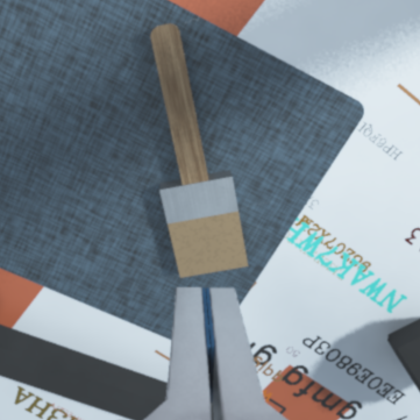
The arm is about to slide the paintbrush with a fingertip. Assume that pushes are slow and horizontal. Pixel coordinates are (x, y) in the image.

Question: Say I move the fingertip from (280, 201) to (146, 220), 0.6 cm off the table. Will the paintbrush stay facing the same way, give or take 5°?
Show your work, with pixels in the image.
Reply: In the image, it goes mostly left.
The center of mass is at (195, 182).
The push's line passes below the center of mass.
Pushing left, below the center of mass, turns it clockwise.
Answer: No
